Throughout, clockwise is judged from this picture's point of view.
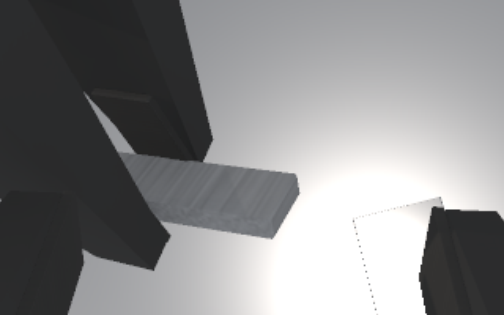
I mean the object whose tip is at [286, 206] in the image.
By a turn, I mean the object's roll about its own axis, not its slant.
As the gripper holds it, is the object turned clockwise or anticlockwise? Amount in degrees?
clockwise, 21°
